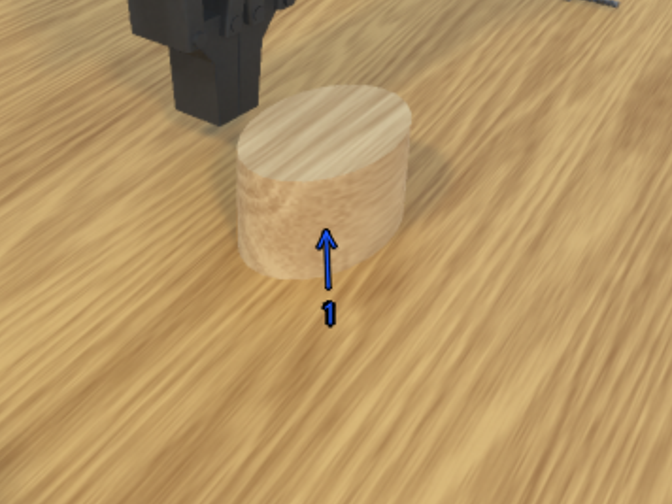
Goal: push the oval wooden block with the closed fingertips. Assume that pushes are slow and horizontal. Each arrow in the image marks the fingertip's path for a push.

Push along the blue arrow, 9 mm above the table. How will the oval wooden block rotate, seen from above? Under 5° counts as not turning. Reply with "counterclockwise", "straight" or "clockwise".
straight
